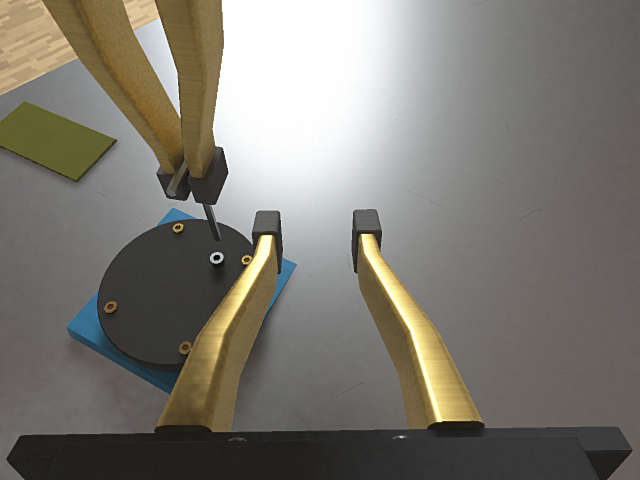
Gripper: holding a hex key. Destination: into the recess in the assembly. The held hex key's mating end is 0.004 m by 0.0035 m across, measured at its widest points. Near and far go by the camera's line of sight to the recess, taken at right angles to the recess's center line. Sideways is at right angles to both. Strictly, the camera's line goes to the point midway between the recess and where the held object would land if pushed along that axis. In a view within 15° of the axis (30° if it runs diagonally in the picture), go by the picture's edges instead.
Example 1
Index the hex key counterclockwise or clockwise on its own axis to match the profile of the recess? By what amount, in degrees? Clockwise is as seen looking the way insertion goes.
Hard to tell from this view: somewhere between 50° clockwise and 11° clockwise. I'd look again from closer, or from another side.
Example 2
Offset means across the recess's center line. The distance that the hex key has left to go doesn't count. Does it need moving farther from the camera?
No.
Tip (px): [218, 239]
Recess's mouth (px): [216, 257]
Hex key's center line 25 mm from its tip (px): [208, 210]
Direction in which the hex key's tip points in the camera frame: [-0.02, 0.55, 0.83]
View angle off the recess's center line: 33°
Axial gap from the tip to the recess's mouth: 10.2 mm
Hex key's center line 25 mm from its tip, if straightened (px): [208, 211]
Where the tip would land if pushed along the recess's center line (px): [221, 248]
